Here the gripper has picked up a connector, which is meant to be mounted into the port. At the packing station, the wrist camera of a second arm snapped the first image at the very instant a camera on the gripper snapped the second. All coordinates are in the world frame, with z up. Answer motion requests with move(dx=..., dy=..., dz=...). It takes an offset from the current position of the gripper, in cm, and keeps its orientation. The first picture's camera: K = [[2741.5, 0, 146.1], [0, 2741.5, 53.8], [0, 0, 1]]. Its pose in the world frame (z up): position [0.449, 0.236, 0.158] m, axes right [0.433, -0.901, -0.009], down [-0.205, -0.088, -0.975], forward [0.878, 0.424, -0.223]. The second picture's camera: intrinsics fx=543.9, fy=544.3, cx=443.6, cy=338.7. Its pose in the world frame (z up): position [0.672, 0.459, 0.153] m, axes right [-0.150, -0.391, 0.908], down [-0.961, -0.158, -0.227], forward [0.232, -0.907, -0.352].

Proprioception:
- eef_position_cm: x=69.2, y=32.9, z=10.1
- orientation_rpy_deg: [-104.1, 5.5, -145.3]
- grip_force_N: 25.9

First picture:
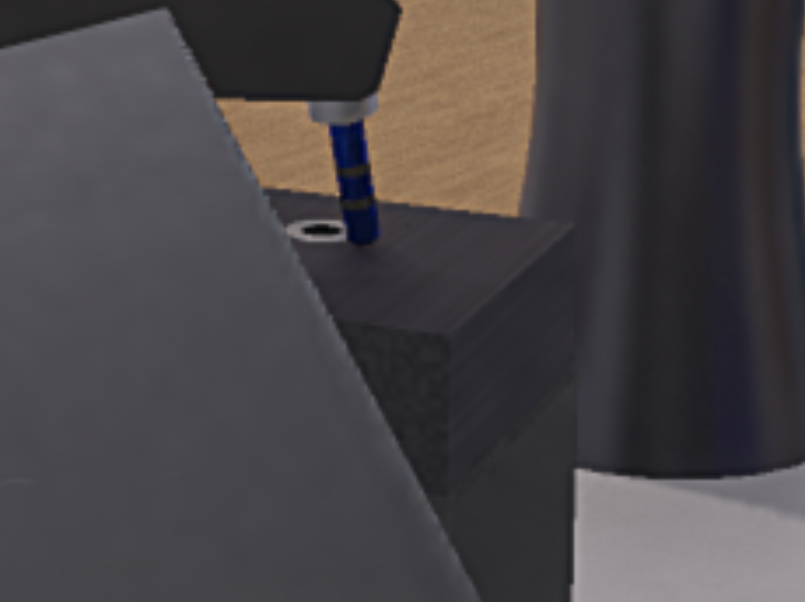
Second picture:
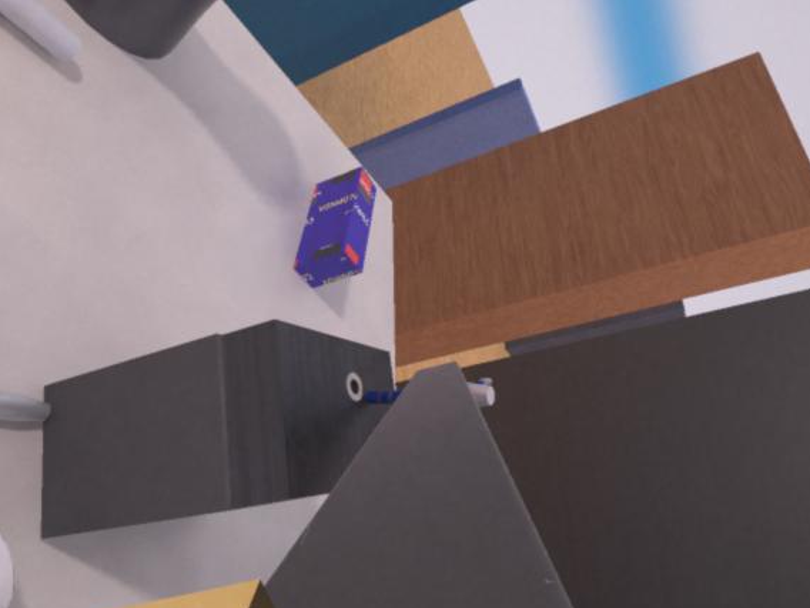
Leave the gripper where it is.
move(dx=0.0, dy=0.0, dz=0.0)
